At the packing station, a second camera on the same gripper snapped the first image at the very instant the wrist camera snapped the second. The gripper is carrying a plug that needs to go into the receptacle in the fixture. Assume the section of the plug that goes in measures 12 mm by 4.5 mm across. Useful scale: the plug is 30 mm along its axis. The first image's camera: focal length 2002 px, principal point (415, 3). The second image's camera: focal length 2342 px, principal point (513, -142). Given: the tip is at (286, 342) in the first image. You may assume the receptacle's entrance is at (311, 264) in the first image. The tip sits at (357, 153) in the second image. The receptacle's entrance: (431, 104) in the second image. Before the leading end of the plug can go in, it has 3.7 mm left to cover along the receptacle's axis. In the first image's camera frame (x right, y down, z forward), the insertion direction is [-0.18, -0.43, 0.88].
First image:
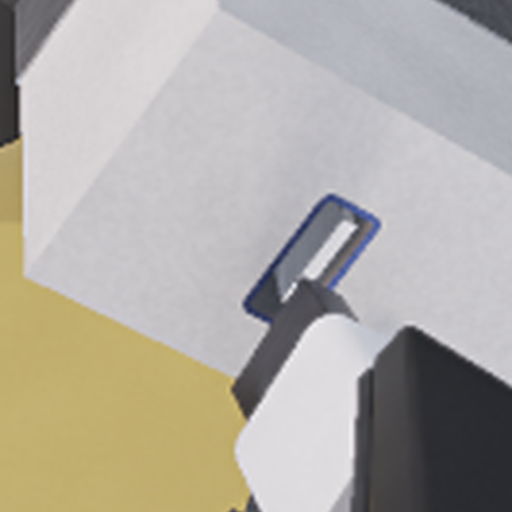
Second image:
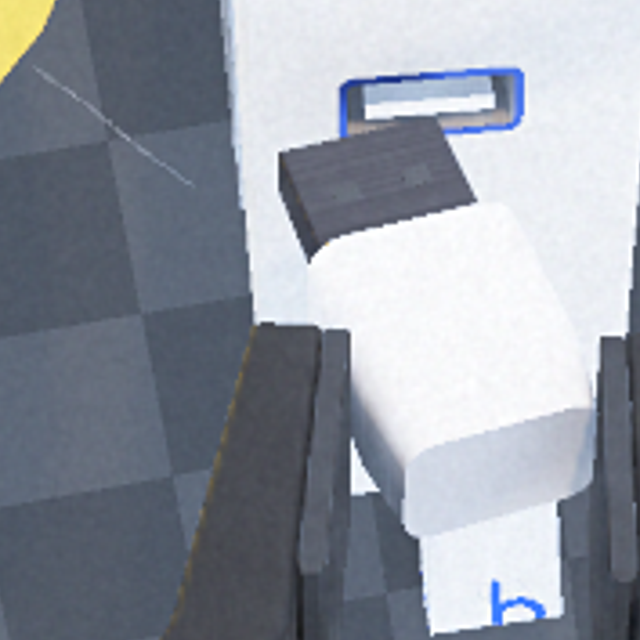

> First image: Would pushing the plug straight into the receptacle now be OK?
Not yet. Swing the plug's back end 8.8° left and 7.8° away from the camera, pivoting on its tip. Shift the plug 4 mm right and 5 mm towards the camera. Then guide it straight in.
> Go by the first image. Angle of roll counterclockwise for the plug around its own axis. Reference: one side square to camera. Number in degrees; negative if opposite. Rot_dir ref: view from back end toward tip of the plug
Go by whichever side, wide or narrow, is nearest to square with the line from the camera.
29.5
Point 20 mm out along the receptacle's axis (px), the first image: (345, 403)
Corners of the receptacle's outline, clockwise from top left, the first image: (329, 198), (375, 224), (294, 329), (247, 305)
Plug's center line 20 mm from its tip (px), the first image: (349, 450)
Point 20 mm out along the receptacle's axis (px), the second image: (468, 303)
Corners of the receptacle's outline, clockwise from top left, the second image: (346, 86), (516, 72), (513, 123), (347, 137)
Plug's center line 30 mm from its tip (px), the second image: (500, 467)
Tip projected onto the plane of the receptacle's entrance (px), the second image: (352, 119)
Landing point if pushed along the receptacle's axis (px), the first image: (280, 318)
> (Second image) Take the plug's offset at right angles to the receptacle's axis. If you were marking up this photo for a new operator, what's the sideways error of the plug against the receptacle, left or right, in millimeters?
Left, 6 mm
